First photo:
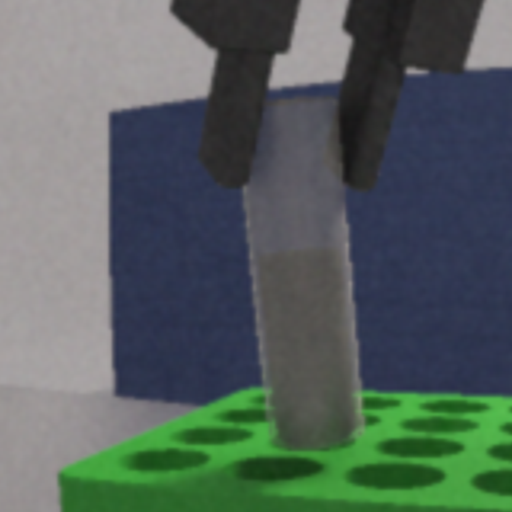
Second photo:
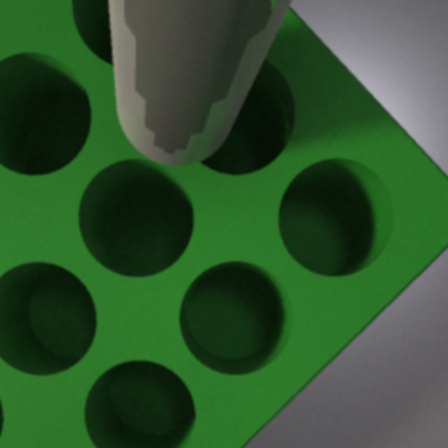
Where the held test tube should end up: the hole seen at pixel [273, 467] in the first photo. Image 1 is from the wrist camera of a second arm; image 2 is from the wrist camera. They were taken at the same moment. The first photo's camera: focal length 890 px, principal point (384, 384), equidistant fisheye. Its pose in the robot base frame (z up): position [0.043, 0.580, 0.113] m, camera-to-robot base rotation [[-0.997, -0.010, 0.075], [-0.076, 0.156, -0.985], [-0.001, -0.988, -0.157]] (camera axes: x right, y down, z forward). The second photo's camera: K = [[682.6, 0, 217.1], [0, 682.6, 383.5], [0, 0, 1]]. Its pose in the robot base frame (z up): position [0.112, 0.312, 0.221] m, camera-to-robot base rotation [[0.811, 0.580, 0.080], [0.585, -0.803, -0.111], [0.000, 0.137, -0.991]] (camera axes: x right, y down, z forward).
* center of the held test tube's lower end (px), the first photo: (317, 436)
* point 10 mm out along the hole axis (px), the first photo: (272, 432)
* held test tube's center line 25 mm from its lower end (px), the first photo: (308, 350)
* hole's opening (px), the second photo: (236, 114)
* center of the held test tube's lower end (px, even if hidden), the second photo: (175, 107)
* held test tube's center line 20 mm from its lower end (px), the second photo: (181, 74)
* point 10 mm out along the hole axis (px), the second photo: (237, 102)
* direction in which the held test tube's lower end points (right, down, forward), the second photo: [-0.12, -0.08, 0.99]
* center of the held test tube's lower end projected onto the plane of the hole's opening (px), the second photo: (177, 115)
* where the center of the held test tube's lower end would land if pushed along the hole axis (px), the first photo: (317, 461)

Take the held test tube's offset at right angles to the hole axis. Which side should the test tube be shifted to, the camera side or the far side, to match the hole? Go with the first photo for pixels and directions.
The camera side, 6.2 mm.

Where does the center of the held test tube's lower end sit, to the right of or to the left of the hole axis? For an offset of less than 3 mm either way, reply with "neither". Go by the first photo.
right

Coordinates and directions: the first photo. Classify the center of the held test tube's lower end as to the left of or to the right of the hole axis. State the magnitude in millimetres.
12.4 mm right

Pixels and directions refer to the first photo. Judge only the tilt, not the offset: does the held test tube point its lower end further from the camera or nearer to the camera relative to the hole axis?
further

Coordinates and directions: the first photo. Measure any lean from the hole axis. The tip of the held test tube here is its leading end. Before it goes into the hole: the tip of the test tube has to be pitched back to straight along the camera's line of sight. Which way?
Toward the lens
